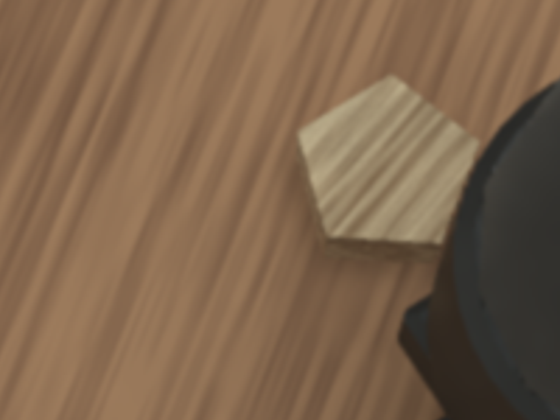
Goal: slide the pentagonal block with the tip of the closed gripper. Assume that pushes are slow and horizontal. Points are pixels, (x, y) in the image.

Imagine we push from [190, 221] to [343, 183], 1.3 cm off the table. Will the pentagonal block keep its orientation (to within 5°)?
Yes.
